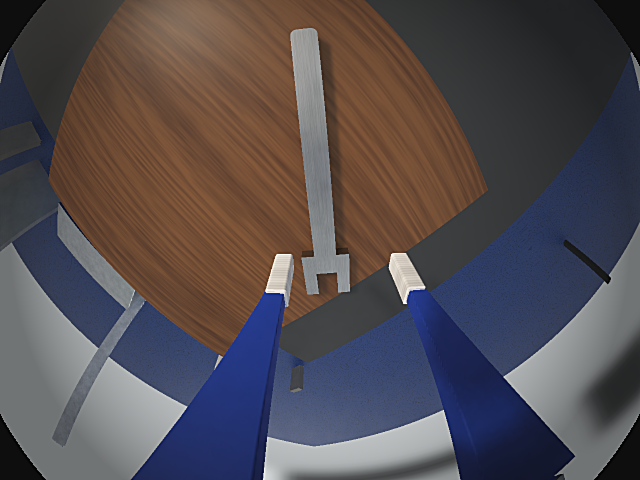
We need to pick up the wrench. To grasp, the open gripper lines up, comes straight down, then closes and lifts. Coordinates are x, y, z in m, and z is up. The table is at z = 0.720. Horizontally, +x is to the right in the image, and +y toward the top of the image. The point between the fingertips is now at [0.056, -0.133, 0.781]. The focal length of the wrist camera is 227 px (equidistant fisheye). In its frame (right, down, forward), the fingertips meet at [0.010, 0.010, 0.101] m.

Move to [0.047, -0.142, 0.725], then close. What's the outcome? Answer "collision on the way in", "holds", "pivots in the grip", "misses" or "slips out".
holds

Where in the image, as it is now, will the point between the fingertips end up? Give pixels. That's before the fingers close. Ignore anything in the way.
[321, 228]

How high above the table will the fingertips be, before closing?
0.005 m
